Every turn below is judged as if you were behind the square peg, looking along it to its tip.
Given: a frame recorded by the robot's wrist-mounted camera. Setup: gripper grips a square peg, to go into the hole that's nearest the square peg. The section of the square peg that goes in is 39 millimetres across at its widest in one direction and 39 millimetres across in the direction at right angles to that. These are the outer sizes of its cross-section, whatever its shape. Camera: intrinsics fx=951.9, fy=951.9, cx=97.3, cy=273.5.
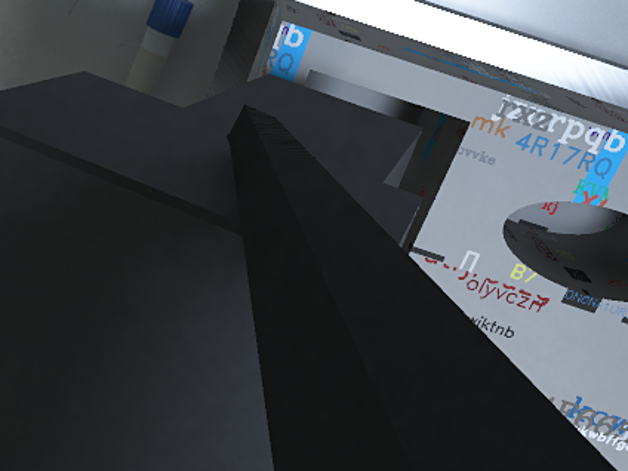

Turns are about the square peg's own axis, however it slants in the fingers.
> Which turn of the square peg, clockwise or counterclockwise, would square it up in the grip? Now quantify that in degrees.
clockwise, 9°
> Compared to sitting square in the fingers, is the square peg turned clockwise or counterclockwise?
counterclockwise
